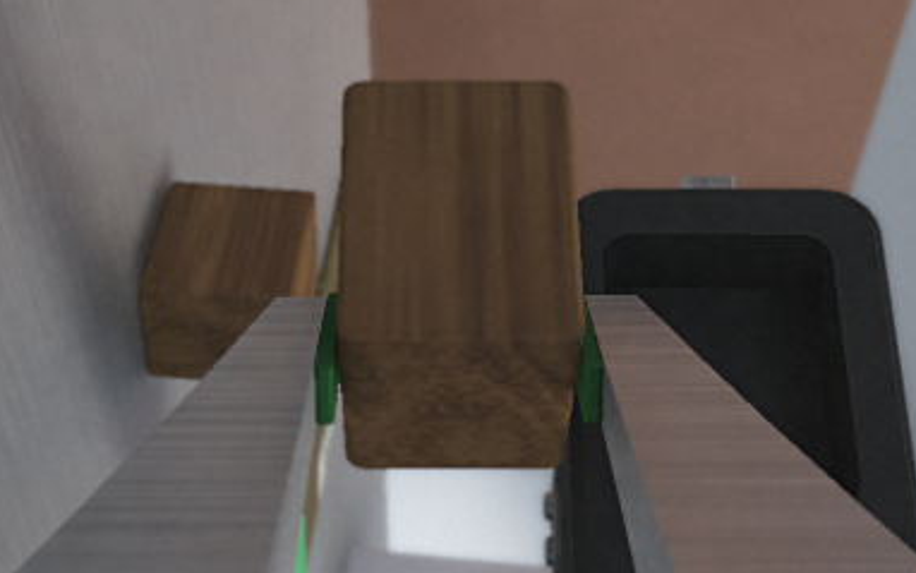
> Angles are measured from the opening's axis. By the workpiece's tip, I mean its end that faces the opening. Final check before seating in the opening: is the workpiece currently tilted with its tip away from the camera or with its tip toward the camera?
It is tilted with its tip 2.6° toward the camera.
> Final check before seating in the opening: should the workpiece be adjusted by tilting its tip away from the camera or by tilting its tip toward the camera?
It should be adjusted by tilting its tip 2.6° away from the camera.
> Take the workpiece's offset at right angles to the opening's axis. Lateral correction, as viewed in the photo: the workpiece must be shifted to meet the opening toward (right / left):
Right
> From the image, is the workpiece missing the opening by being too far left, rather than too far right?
Yes
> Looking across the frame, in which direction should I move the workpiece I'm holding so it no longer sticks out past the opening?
To the right.
